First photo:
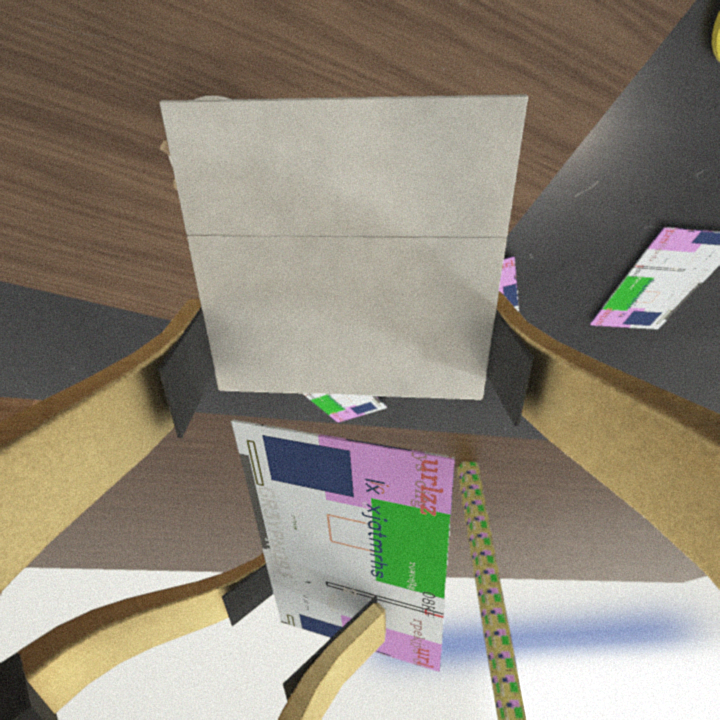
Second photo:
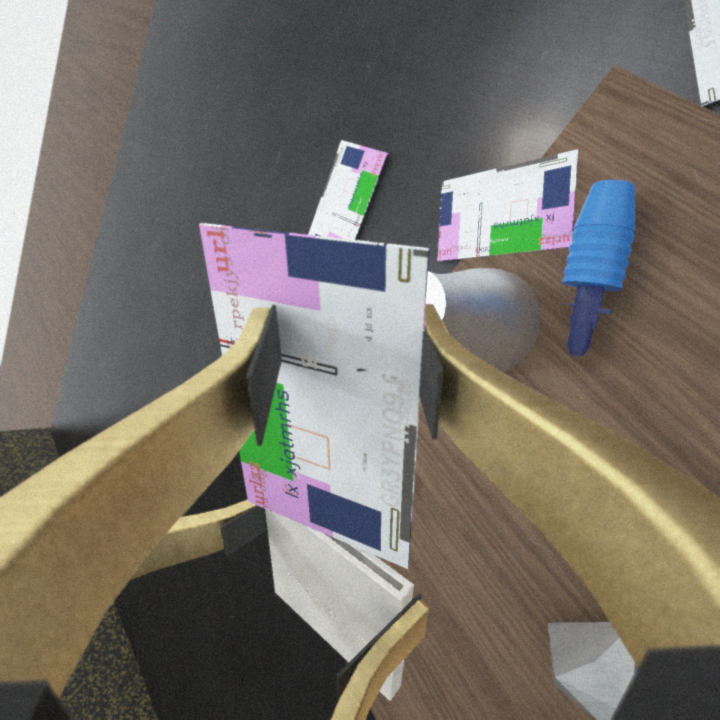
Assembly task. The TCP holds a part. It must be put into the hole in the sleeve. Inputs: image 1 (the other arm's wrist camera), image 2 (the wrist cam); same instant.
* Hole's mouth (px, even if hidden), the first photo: [349, 388]
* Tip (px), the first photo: [334, 437]
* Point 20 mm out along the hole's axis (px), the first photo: [351, 454]
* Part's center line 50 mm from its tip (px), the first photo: [349, 575]
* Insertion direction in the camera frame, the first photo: [-0.01, -0.87, -0.50]
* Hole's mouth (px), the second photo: [330, 533]
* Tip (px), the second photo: [322, 531]
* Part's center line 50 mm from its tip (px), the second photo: [311, 386]
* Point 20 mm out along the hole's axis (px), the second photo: [330, 487]
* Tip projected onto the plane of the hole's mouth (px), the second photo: [322, 552]
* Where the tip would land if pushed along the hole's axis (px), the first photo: [333, 404]
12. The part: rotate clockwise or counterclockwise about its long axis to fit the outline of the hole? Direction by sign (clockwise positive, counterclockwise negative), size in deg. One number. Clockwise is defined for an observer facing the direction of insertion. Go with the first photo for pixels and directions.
13
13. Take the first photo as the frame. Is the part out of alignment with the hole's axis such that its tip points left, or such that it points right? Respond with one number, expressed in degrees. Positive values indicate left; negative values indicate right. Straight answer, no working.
2
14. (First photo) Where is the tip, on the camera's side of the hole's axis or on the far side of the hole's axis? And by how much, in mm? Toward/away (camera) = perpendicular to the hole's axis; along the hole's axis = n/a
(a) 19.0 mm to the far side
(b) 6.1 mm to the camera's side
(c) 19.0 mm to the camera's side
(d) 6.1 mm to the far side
b
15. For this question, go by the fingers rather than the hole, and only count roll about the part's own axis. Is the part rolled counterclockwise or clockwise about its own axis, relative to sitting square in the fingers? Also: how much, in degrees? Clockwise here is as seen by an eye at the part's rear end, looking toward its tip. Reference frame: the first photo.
Clockwise, 29 degrees
